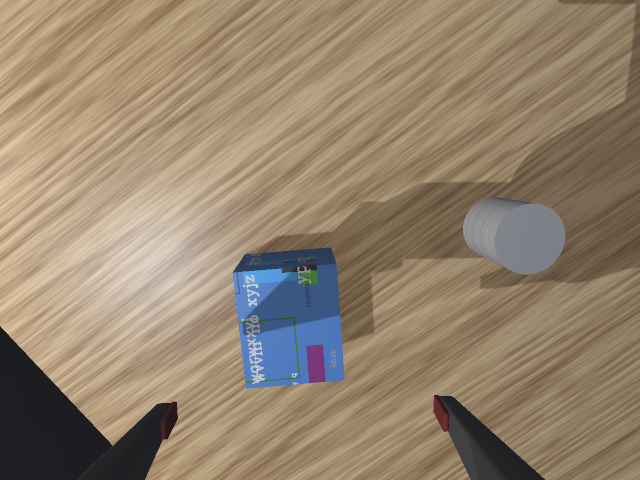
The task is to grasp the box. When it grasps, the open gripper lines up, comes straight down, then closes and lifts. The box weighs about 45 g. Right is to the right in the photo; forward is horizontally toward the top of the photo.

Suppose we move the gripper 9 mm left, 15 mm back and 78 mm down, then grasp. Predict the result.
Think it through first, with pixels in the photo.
Open fingertips: (202, 357) and (379, 353)
Their height above the table: 26 mm
Way in: clear.
The fingers overlap it by 21 mm from their tips.
Width at the pads: 56 mm
Once gripped, the pads press on it head-on.
Weight: about 45 g
Center of mass: (291, 313), 27 mm horizontally from the middle of where it's gripped
The pads can hold that.
Answer: It's held firmly, and lifts cleanly.

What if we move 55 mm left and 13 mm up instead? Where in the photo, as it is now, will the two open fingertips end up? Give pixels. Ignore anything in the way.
(22, 432) and (305, 424)

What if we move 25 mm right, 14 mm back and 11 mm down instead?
(243, 423) and (479, 416)

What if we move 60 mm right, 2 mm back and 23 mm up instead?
(323, 446) and (607, 437)

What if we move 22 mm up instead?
(159, 444) and (451, 436)

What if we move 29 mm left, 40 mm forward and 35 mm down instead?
(133, 293) and (356, 289)

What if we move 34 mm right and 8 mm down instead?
(261, 397) and (502, 391)

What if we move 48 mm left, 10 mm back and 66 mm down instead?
(128, 361) and (316, 357)

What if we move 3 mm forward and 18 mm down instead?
(189, 381) and (421, 376)
